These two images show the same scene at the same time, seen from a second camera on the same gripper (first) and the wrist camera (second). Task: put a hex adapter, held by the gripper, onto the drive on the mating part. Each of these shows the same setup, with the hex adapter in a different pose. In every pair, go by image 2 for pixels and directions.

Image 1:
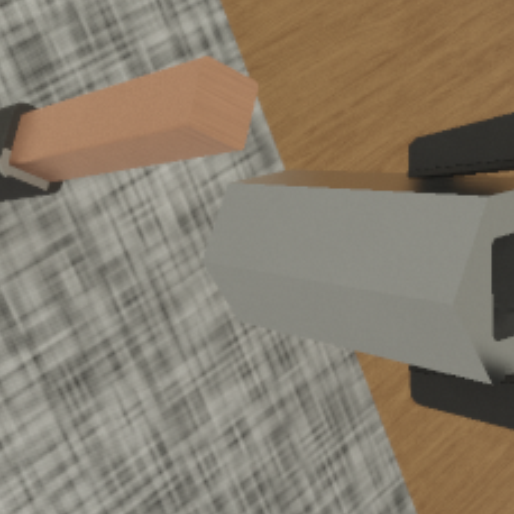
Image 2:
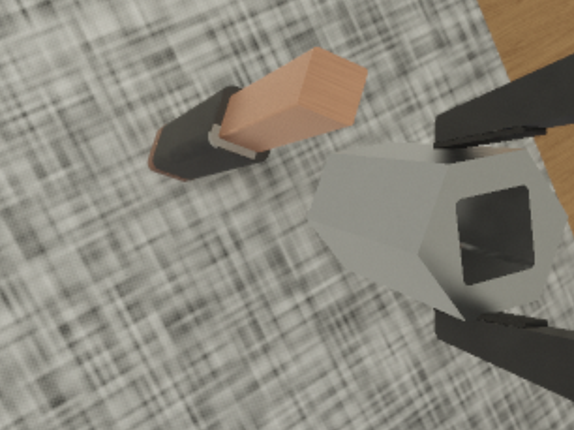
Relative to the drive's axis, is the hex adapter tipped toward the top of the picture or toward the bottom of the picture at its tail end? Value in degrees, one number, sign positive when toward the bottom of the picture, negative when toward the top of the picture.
7.1
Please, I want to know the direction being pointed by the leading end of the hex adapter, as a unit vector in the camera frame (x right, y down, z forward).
[-0.41, -0.11, 0.91]

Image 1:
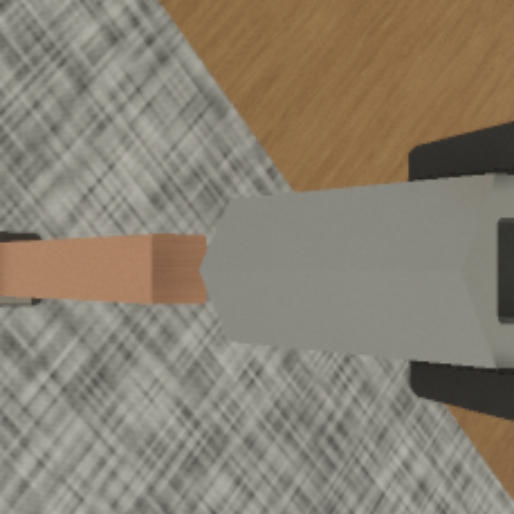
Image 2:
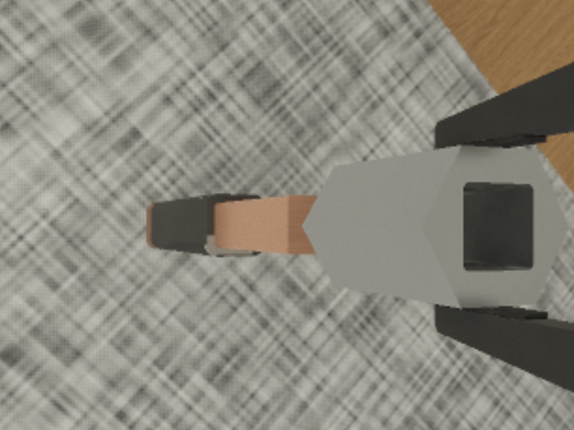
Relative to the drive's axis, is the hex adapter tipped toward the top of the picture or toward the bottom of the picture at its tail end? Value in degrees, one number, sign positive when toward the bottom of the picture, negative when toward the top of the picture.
0.1
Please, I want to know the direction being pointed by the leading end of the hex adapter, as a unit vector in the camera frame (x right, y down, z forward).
[-0.44, 0.02, 0.90]

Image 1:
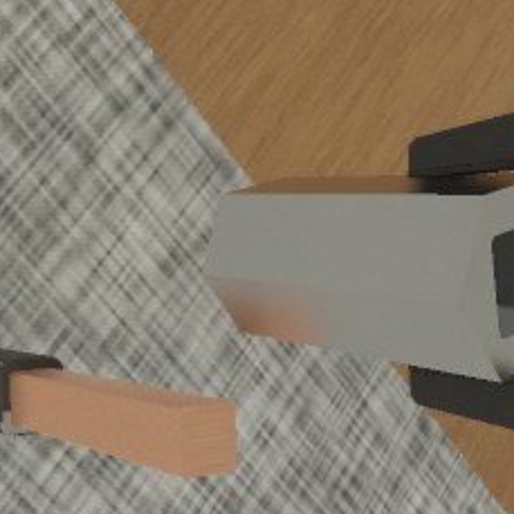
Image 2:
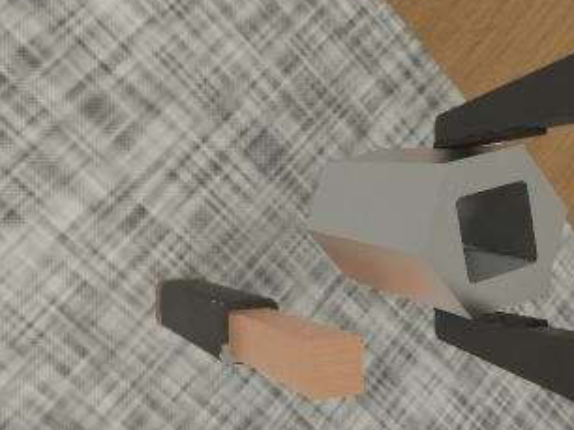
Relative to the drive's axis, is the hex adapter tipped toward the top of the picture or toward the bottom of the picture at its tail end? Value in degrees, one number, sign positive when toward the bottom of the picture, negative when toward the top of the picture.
4.4
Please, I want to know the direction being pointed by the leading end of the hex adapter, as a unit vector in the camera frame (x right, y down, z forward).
[-0.43, -0.06, 0.90]

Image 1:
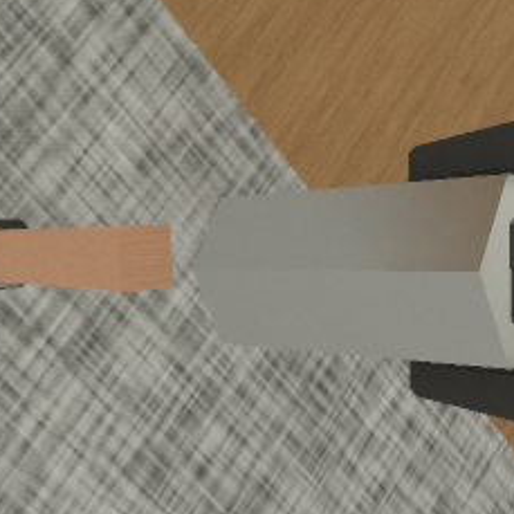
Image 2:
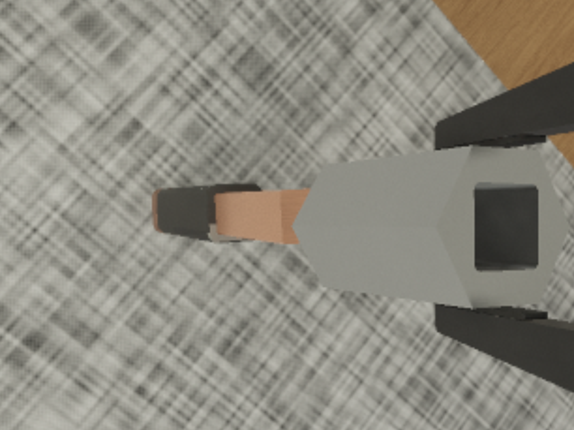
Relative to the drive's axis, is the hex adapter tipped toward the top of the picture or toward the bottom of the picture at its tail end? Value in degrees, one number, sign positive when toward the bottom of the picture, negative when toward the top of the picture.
-1.9
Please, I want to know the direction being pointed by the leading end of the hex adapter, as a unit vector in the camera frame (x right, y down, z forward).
[-0.53, 0.01, 0.85]

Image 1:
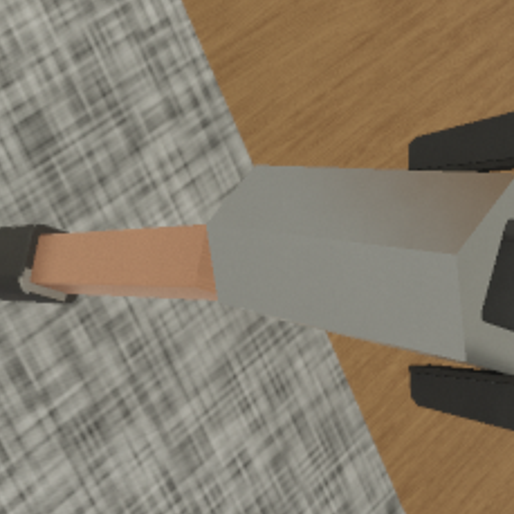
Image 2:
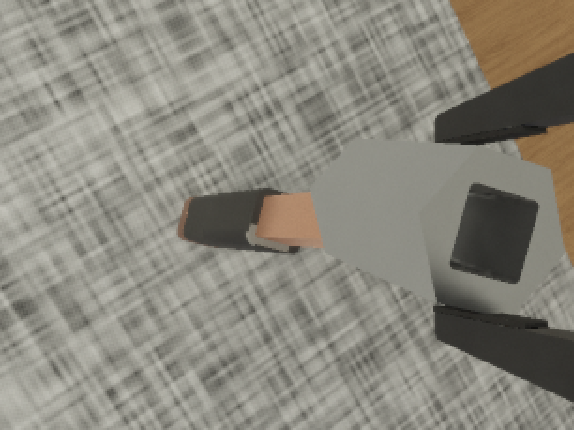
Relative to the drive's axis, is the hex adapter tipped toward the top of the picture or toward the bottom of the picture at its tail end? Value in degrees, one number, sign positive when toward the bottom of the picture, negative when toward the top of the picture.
7.4
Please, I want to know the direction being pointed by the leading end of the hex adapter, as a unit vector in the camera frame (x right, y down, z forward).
[-0.40, -0.11, 0.91]

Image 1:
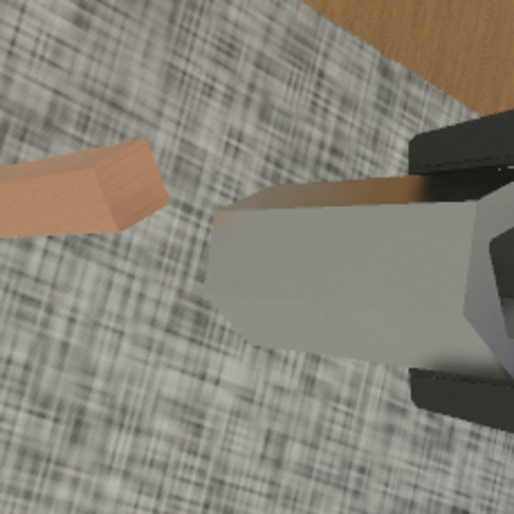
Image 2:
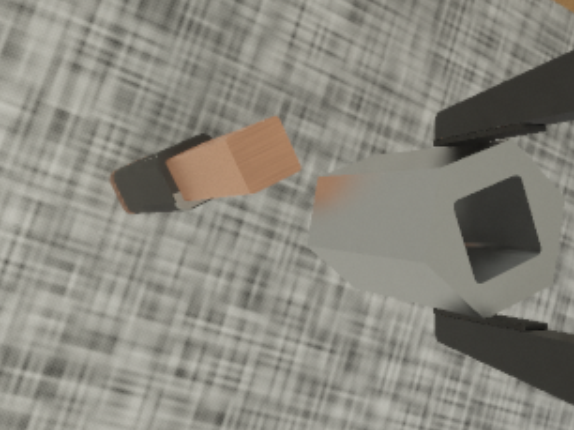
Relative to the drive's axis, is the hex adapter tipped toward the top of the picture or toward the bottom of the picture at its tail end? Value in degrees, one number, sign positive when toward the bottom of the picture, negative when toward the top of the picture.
1.5
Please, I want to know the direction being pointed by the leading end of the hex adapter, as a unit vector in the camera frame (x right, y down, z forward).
[-0.43, -0.01, 0.90]
